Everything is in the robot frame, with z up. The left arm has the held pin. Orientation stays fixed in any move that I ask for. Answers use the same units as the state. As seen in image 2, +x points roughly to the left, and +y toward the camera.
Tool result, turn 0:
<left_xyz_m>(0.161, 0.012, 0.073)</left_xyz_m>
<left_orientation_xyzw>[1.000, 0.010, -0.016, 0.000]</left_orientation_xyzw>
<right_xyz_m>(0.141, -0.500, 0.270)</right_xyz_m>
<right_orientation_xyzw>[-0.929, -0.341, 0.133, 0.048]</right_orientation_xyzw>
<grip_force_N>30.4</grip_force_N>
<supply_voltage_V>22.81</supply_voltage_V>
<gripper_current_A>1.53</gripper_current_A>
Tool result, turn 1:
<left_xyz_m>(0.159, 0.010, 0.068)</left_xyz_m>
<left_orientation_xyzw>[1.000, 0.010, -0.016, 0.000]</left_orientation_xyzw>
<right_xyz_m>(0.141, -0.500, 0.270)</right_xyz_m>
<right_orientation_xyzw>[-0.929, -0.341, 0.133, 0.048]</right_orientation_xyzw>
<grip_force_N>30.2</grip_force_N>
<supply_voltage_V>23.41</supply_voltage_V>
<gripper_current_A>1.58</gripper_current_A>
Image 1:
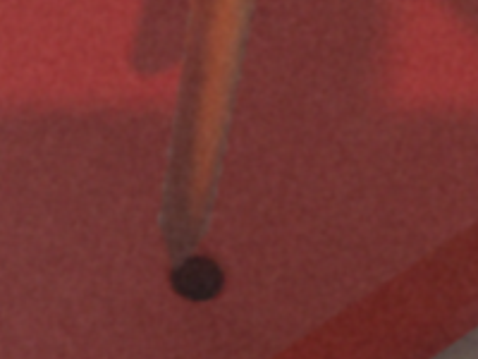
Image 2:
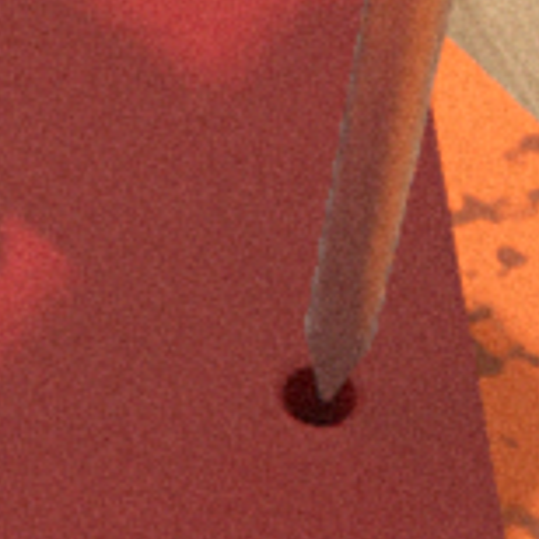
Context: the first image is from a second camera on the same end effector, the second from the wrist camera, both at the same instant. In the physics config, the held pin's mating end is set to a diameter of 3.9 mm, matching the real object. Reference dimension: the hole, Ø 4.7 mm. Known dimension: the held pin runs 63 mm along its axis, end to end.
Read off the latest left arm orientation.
[1.000, 0.010, -0.016, 0.000]
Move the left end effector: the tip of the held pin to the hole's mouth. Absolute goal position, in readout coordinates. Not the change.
(0.159, 0.008, 0.065)
